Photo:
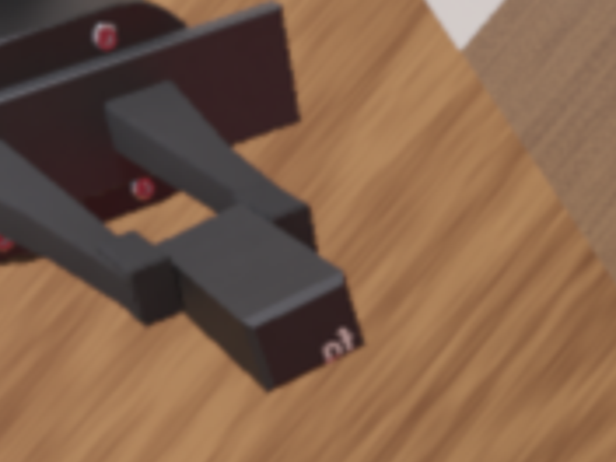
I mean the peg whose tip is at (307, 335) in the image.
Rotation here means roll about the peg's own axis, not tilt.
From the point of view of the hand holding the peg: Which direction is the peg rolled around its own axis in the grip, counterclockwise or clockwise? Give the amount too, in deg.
Clockwise, 6°
